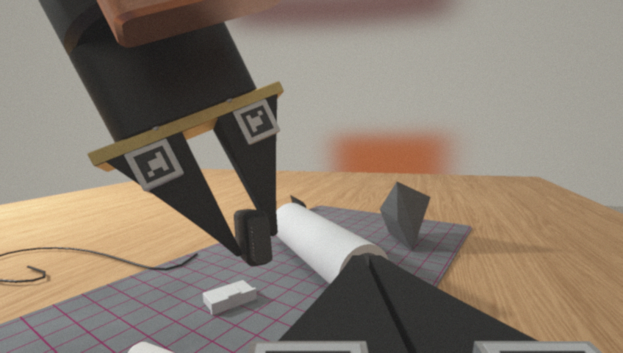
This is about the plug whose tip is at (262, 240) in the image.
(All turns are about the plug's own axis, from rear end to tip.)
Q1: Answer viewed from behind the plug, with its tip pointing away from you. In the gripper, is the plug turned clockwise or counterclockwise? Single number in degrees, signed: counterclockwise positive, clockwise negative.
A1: 22
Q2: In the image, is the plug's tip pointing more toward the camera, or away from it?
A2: toward
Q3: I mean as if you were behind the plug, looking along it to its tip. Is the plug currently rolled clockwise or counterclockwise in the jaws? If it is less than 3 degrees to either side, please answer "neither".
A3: counterclockwise
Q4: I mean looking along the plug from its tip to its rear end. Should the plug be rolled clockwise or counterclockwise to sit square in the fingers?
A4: counterclockwise
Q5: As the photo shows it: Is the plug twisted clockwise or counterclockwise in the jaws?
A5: clockwise
